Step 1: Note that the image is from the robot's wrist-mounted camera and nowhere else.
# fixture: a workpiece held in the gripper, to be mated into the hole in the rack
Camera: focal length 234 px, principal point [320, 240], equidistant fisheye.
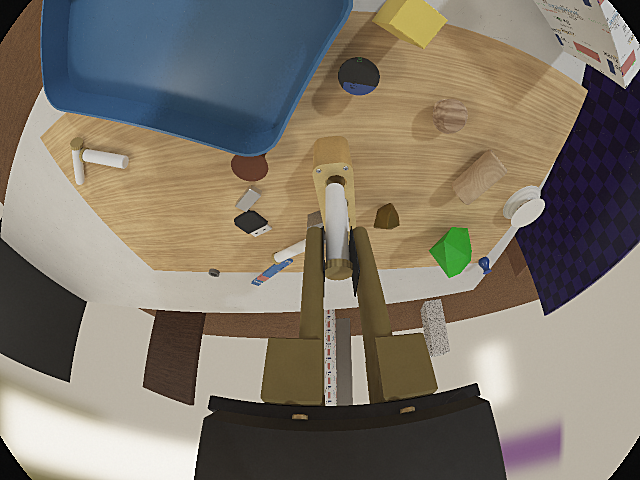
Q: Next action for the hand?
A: Move the workpiece 1 mm to the right. Then guide it straight in.
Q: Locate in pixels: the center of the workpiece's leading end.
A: [334, 189]
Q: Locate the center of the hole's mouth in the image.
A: [335, 183]
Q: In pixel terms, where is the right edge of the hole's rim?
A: [345, 183]
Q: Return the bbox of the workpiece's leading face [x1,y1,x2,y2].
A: [326, 182, 343, 195]
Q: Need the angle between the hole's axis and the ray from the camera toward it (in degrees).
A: 41°
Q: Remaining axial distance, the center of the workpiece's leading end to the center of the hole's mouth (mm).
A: 7 mm
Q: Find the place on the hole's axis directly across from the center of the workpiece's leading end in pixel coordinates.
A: [336, 189]
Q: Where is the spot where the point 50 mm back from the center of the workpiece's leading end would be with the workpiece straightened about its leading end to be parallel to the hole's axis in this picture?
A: [337, 241]
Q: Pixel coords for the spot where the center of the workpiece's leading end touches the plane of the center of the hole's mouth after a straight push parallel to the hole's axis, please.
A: [334, 183]
